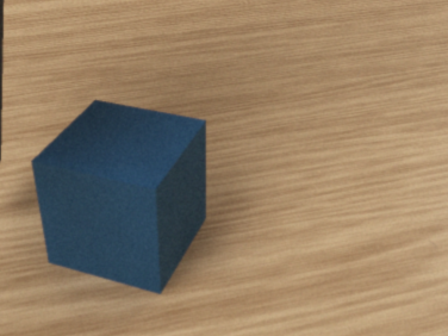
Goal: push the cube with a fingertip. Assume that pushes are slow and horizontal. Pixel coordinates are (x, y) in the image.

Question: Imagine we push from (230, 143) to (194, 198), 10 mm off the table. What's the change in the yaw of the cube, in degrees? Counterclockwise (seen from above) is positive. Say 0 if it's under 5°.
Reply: -36
